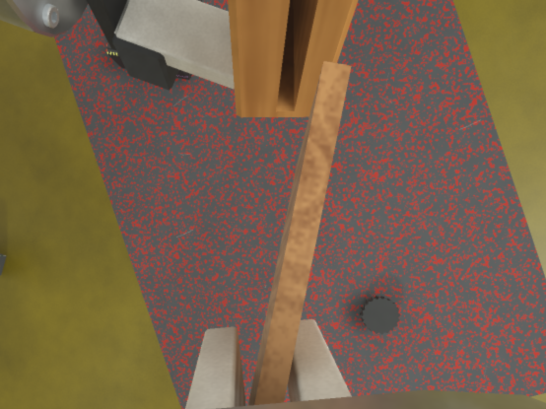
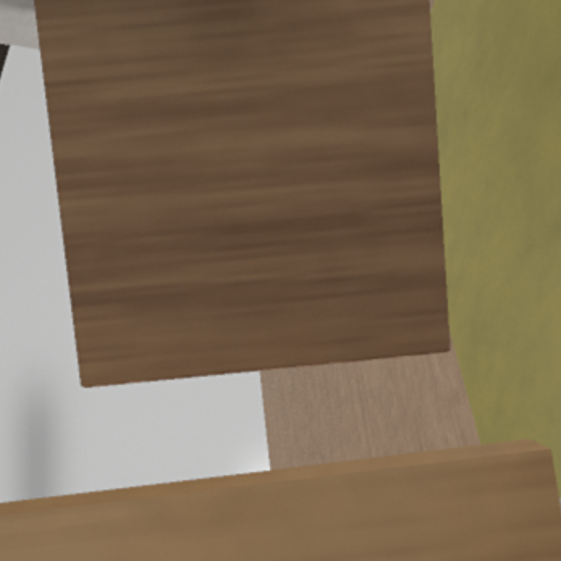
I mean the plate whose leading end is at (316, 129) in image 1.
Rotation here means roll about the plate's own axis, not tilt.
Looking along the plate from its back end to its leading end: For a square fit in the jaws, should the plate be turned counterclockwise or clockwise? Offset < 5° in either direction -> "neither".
neither
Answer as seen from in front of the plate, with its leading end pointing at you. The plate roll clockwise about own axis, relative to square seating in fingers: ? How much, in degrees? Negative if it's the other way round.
0
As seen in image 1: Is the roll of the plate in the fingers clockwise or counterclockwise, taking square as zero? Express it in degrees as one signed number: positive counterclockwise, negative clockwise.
0
